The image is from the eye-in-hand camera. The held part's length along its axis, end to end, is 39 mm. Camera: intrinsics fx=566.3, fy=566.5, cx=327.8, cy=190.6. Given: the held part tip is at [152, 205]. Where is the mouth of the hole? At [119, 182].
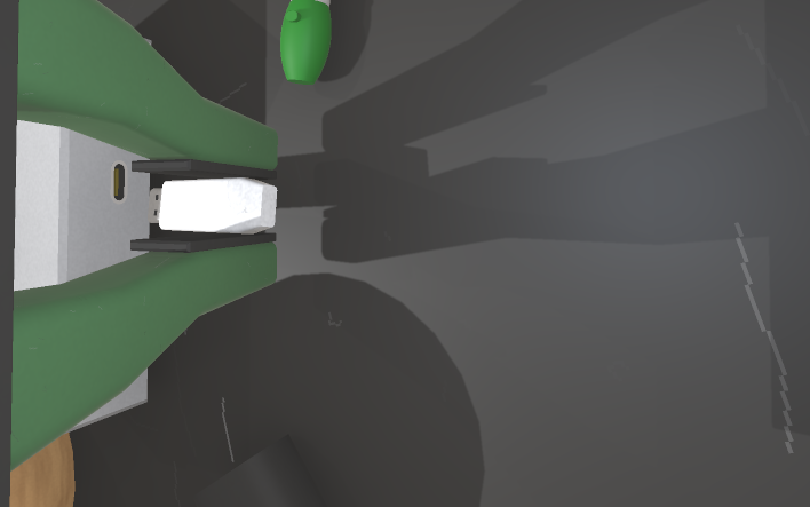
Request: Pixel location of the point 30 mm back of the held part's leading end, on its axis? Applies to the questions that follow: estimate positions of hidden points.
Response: [237, 205]
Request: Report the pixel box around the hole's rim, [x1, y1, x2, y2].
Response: [113, 163, 124, 200]
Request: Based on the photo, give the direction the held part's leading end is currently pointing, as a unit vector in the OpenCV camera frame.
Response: [-0.77, 0.01, 0.63]
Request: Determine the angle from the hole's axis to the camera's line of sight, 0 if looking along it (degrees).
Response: 40°
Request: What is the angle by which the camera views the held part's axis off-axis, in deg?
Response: 34°
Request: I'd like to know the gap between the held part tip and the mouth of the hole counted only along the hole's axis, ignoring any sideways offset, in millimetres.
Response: 9 mm
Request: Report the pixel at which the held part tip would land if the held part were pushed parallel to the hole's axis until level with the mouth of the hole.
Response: [125, 205]
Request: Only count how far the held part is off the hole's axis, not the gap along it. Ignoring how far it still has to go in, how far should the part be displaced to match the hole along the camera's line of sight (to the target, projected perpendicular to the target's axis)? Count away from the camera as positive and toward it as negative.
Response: -2 mm
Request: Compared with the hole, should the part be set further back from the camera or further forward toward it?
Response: Further forward
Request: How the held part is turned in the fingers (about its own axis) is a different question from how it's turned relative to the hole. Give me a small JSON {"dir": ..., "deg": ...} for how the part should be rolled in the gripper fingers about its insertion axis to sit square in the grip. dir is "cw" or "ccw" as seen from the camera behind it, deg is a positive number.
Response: {"dir": "ccw", "deg": 5}
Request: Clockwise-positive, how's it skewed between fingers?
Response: +5°
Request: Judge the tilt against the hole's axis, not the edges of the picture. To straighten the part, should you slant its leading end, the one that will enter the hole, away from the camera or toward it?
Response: toward
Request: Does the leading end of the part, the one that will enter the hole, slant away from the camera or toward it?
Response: away
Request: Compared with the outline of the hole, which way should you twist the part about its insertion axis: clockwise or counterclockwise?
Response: Twist it counterclockwise.
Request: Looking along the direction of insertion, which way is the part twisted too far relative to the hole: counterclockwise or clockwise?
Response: clockwise
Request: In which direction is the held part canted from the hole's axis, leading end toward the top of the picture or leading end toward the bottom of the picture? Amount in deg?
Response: 0°
